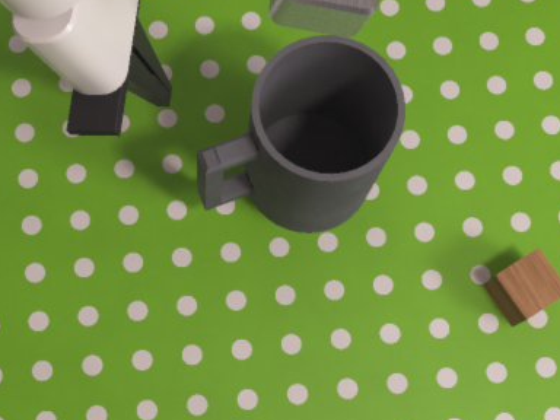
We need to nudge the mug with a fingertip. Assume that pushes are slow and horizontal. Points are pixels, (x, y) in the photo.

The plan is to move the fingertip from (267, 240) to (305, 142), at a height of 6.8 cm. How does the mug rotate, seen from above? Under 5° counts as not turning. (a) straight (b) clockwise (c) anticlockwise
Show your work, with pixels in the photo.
In the photo, it goes mostly up.
The center of mass is at (304, 149). Projected to the push's height, it's at (308, 136).
The push's line passes through the center of mass.
Pushing up, through the center of mass, slides it with almost no turn.
Answer: a
